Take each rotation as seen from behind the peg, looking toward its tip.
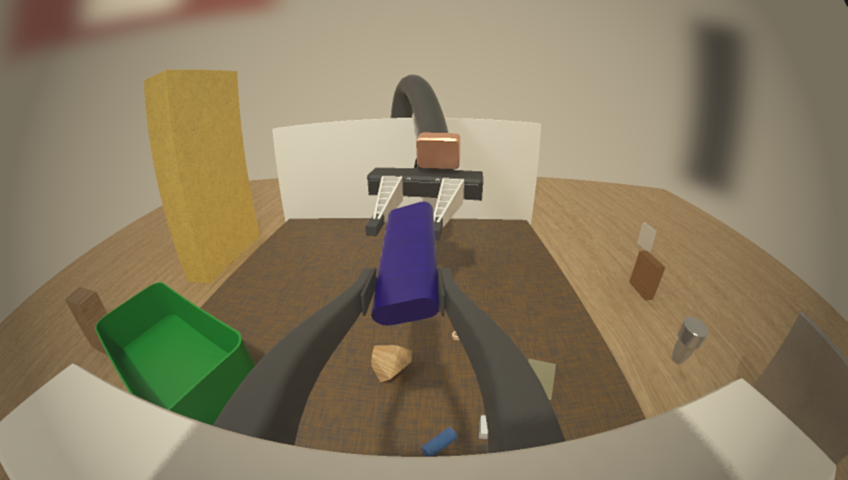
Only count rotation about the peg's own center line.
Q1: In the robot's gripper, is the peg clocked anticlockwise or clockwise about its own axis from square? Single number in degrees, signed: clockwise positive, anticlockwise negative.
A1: -17.1
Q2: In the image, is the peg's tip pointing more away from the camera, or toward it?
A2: away
